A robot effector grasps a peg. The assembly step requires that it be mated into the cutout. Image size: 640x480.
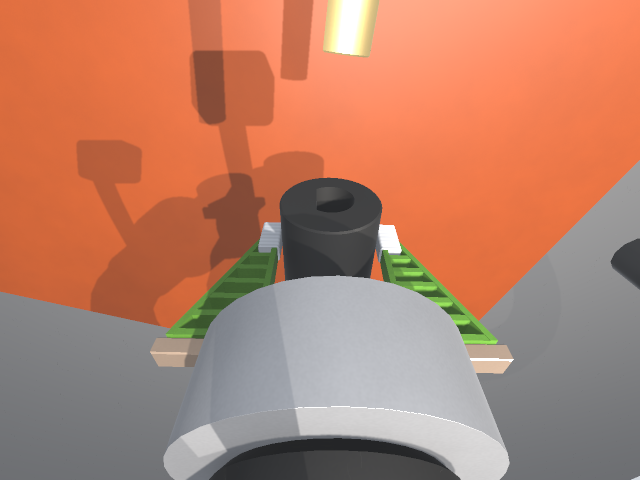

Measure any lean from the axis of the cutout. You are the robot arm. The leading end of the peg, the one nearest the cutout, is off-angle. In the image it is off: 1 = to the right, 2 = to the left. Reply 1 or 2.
2
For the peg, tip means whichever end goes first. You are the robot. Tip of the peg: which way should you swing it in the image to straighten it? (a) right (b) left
a
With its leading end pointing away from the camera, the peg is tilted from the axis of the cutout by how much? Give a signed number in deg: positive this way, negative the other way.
-6
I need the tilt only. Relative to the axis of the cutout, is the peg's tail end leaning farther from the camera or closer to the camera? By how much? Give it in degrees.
6° farther
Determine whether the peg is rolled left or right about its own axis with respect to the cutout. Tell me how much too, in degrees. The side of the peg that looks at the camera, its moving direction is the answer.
1° left
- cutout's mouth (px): (330, 199)
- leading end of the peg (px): (339, 53)
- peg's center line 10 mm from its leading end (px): (344, 17)
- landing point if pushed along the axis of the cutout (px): (332, 199)
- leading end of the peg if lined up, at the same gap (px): (337, 53)
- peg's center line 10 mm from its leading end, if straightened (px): (341, 16)
